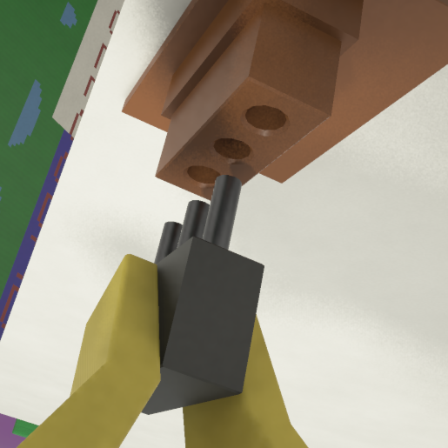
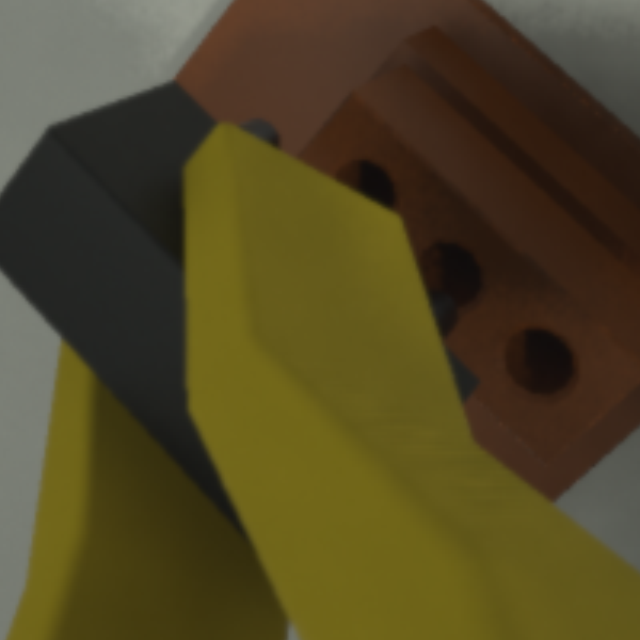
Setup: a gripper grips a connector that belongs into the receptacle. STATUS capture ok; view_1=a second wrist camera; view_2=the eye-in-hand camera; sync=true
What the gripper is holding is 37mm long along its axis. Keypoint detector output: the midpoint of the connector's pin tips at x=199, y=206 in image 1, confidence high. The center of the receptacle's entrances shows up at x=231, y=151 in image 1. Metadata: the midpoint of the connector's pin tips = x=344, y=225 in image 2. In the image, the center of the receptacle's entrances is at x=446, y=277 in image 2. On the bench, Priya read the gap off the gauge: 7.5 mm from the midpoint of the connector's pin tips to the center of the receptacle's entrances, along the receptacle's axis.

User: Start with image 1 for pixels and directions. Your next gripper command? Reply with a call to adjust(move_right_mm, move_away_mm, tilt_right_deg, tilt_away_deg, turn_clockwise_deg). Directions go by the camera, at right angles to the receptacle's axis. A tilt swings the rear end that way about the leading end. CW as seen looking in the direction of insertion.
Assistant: adjust(3.5, -9.8, 0, 0, 0)
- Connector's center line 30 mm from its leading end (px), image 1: x=164, y=354
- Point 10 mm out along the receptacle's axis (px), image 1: x=221, y=197
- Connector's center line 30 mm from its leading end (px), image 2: x=208, y=323
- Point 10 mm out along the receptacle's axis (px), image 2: x=415, y=308
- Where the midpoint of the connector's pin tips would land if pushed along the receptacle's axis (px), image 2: x=371, y=206
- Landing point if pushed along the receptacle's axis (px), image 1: x=207, y=174

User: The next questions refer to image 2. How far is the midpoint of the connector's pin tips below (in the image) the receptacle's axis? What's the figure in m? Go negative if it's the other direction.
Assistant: -0.0063

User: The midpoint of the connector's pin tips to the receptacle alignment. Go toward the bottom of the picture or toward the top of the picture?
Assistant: Down
